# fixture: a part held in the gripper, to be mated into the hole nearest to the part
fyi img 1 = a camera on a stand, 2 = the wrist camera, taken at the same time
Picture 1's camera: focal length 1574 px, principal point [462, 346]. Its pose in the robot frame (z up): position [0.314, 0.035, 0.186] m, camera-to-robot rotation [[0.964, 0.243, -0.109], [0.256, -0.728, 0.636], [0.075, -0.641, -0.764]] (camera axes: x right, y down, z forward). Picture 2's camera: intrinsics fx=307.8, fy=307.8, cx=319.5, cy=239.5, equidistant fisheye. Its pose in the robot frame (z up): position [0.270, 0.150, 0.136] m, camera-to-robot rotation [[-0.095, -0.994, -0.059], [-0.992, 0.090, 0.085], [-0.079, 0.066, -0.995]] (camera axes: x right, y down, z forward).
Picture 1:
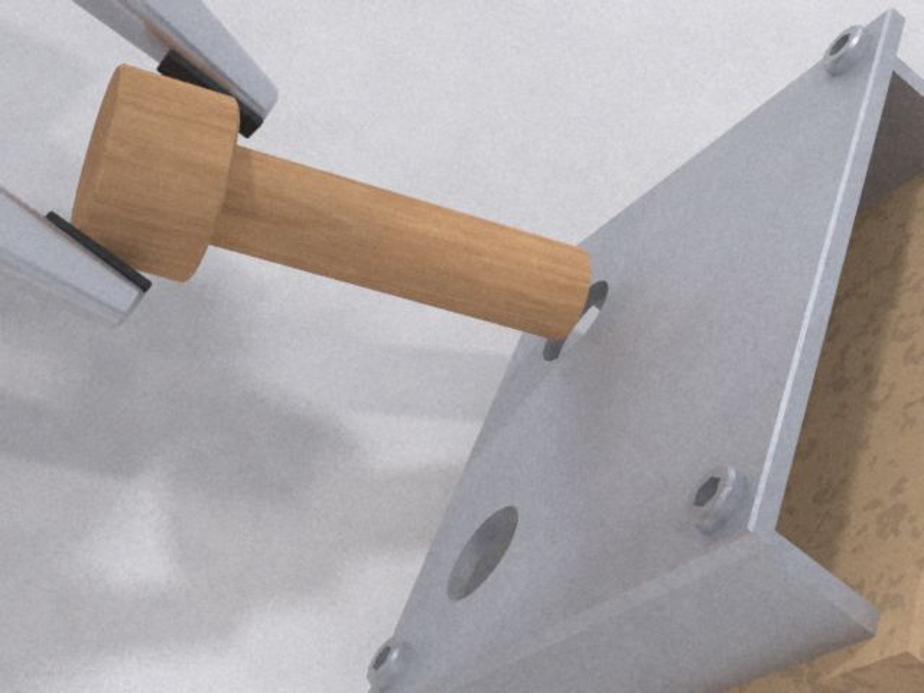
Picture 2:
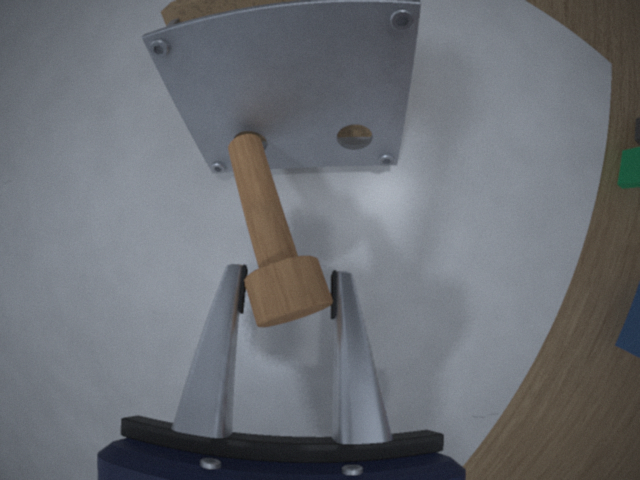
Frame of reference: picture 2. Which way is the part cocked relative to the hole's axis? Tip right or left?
Left
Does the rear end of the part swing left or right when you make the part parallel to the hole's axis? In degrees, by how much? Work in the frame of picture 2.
Left, 21 deg
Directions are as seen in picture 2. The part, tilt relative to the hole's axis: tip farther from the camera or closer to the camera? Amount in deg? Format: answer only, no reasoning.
0 deg
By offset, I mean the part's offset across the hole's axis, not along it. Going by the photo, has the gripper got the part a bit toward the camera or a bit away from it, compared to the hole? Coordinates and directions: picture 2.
A bit toward the camera, 1.7 mm.
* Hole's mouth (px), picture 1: [575, 320]
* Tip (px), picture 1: [568, 294]
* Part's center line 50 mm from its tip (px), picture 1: [225, 195]
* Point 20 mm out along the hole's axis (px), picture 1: [465, 236]
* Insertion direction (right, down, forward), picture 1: [0.78, 0.58, 0.25]
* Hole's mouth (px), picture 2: [250, 143]
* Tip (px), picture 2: [244, 145]
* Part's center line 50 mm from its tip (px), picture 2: [279, 264]
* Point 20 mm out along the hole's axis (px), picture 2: [241, 182]
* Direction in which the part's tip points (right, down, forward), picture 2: [-0.32, -0.89, 0.31]
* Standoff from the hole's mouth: 0.0035 m
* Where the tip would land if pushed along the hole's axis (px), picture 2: [246, 139]
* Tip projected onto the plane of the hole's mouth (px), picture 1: [587, 309]
